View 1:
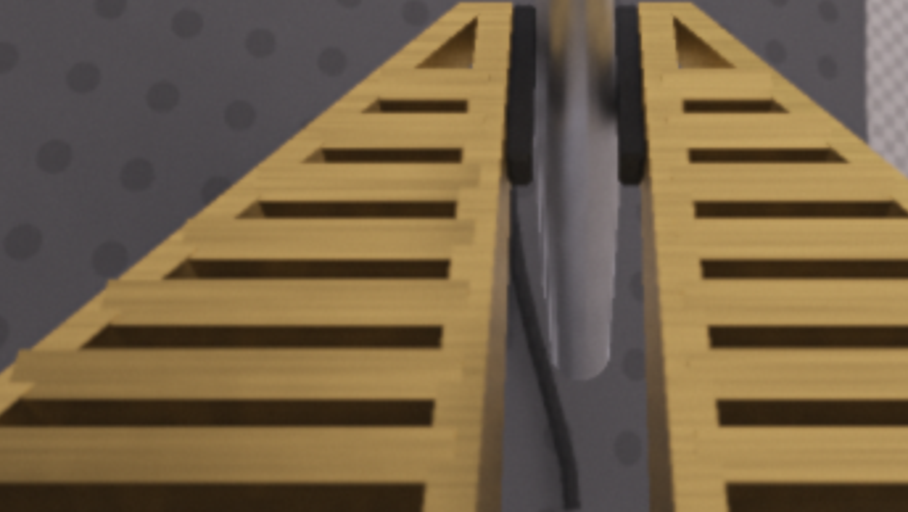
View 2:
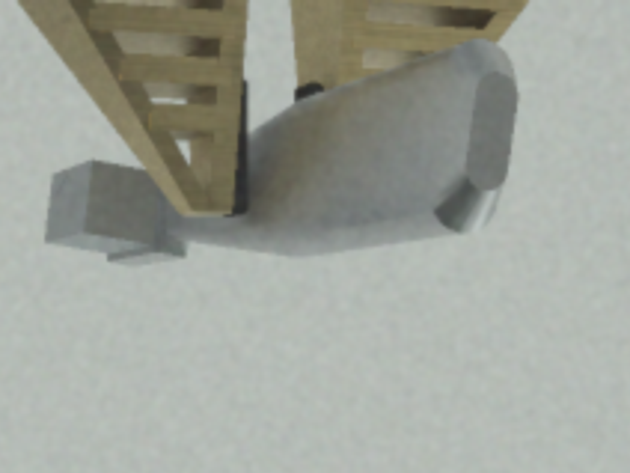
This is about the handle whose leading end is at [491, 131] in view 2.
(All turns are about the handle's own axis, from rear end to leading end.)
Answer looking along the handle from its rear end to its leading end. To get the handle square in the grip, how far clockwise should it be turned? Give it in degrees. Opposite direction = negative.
8
